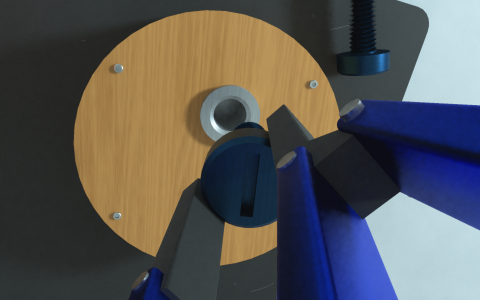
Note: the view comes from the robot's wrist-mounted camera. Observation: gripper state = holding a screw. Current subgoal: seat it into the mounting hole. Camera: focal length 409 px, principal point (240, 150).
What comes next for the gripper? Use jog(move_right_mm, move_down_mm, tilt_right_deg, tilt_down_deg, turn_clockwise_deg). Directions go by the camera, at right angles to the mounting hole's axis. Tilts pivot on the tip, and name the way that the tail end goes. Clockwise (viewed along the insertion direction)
jog(-3.5, -1.0, 9, 0, 0)
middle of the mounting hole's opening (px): (230, 116)
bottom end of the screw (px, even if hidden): (249, 139)
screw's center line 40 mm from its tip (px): (249, 174)
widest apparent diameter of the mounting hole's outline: 33 px
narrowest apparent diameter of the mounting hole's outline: 32 px
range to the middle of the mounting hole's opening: 20.8 cm
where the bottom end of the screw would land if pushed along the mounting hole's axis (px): (237, 117)
